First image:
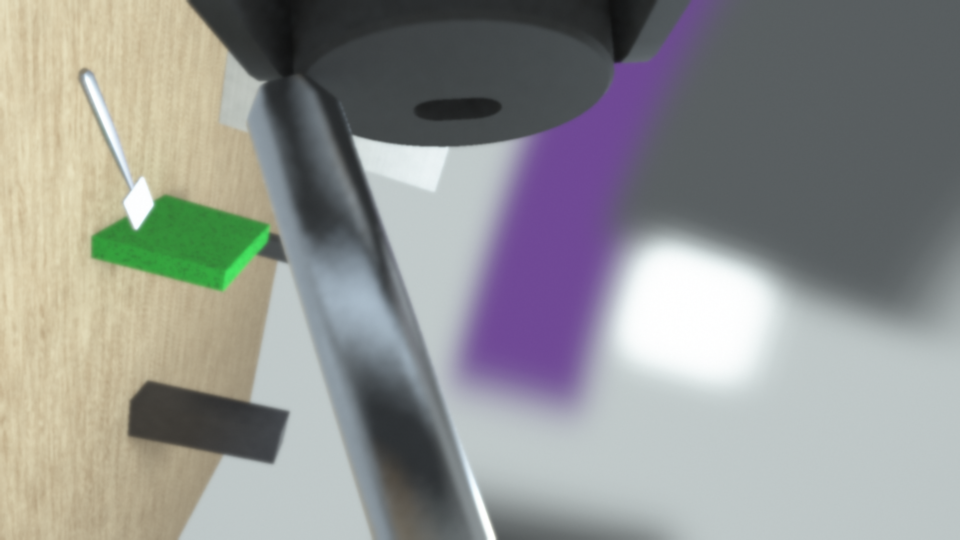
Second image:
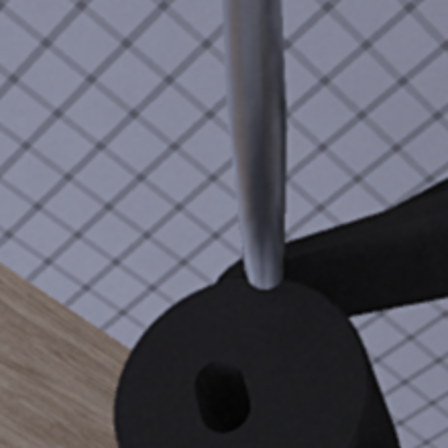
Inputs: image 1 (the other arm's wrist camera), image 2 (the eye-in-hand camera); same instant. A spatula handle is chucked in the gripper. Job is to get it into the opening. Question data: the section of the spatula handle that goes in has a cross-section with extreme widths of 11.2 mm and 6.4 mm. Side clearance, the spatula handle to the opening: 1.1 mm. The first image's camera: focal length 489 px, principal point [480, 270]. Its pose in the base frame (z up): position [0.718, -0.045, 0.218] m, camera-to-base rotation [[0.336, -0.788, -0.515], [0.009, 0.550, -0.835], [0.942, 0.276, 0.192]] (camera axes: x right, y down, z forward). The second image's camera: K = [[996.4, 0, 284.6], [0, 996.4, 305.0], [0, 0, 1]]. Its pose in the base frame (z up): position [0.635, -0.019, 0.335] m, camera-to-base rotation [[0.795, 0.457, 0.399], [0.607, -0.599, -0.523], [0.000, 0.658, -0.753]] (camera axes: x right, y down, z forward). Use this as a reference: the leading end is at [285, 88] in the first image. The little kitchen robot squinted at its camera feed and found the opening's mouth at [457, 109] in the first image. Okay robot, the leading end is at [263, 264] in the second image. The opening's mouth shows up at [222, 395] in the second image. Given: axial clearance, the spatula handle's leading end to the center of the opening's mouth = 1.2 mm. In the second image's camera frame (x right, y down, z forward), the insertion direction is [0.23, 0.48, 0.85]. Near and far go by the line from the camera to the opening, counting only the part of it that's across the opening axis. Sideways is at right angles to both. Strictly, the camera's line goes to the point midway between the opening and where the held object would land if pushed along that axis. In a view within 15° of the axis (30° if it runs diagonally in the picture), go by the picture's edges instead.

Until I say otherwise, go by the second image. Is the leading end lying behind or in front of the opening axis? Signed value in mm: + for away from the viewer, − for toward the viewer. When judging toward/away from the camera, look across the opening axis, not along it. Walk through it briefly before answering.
The second image: leading end at [263, 264], opening at [222, 395]
The first image: leading end at [285, 88], opening at [457, 109]
Let g be the gap along the axis, d the offset away from the second image's camera, and s the offset to the right in the second image
s ≈ 17.0 mm
In the second image it looks 14.1 mm out along the axis: 0.49 g + 0.87 d - 0.09 s = 14.1
In the first image it looks -3.6 mm out along the axis: 0.93 g + 0.07 d - 0.35 s = -3.6
Solving: g = 1.2 mm, d = 17.3 mm
=> +17.3
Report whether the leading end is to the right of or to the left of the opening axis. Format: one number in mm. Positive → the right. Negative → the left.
+17.0
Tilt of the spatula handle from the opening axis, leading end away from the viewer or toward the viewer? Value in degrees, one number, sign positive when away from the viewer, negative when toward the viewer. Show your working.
Leading end at [263, 264]
50 mm back along its center line: [257, 140]
If it were straight, that would be at [165, 67]
The difference has a component of 93.2 px toward the viewer
At about 5.84 px/mm, that's 93.2 / 5.84 = 16.0 mm
Its back end leans asin(16.0 / 50) = 19° that way, so its leading end points away from the viewer
=> +19
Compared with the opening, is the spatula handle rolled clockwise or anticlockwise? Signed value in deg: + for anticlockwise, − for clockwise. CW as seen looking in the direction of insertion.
-8
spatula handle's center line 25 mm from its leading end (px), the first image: [348, 277]
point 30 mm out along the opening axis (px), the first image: [470, 311]
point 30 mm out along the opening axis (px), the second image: [159, 308]
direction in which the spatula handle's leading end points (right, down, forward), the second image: [-0.01, 0.27, 0.96]
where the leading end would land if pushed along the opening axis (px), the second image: [264, 268]
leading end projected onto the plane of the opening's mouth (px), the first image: [285, 78]
